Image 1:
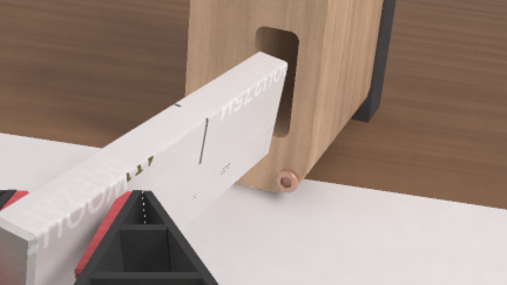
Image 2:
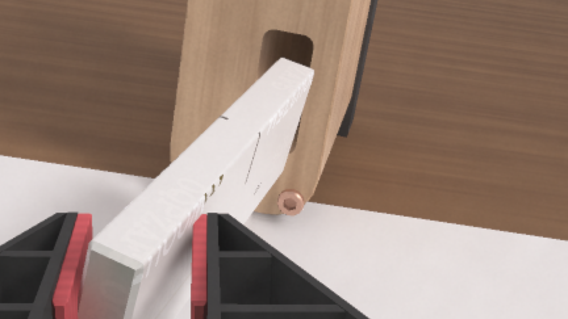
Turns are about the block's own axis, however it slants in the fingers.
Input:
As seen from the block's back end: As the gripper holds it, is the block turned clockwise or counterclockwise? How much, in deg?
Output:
Clockwise, 14 degrees
